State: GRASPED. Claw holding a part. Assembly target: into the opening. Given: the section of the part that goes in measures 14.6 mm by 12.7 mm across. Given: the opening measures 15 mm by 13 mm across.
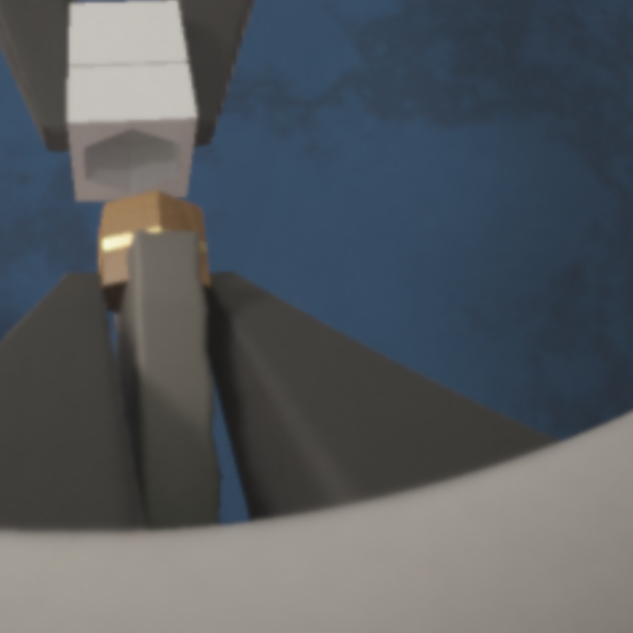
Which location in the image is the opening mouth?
(132, 163)
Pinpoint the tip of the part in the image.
(149, 218)
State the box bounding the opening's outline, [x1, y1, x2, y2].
[83, 130, 180, 191]
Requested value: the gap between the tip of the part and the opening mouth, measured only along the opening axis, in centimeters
0.76 cm
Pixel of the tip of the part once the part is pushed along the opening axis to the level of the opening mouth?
(145, 172)
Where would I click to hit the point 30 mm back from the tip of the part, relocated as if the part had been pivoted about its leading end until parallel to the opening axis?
(167, 443)
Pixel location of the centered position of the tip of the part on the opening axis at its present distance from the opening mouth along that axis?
(135, 209)
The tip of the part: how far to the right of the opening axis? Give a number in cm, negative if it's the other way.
0.17
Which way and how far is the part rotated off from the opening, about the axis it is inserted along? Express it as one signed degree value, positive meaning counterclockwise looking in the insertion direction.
-6°
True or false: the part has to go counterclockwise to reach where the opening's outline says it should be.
True.
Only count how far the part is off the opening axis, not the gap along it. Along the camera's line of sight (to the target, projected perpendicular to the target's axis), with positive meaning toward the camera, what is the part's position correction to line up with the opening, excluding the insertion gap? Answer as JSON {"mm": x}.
{"mm": 2.5}
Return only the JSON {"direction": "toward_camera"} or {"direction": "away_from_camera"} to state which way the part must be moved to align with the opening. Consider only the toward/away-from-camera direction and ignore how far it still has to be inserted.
{"direction": "toward_camera"}
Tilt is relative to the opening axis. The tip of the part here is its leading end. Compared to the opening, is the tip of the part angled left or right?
Right.
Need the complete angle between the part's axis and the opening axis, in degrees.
2 degrees
